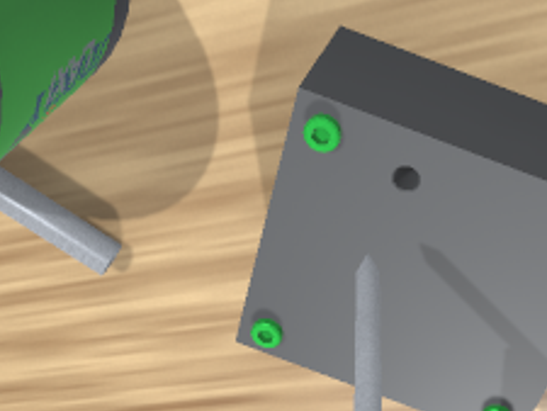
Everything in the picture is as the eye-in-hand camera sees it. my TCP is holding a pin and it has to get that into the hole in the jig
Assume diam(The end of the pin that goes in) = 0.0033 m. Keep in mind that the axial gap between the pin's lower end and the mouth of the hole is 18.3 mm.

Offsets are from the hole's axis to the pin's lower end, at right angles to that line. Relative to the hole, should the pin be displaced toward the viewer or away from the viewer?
Toward the viewer

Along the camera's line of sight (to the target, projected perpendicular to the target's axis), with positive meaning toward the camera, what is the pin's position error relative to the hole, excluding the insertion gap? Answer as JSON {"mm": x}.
{"mm": -3.4}

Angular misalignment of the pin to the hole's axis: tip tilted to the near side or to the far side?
far side

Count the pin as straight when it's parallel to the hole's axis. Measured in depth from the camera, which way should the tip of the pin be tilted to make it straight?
Toward the camera

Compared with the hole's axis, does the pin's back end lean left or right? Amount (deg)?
right, 12 degrees

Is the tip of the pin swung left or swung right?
It's swung left.

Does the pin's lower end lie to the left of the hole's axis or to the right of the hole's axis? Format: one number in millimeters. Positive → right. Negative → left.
-1.0

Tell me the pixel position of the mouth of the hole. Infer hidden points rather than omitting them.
(406, 179)

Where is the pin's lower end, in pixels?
(367, 255)

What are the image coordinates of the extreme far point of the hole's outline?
(401, 189)

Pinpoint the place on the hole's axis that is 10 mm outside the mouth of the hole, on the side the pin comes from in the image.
(393, 211)

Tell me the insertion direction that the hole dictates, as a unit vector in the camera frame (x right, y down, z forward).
[0.22, -0.63, 0.74]

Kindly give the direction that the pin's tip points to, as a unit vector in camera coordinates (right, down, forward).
[0.00, -0.64, 0.77]

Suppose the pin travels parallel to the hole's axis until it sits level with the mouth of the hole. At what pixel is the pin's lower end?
(393, 193)

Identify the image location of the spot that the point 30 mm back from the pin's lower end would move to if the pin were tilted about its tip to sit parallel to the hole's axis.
(313, 387)
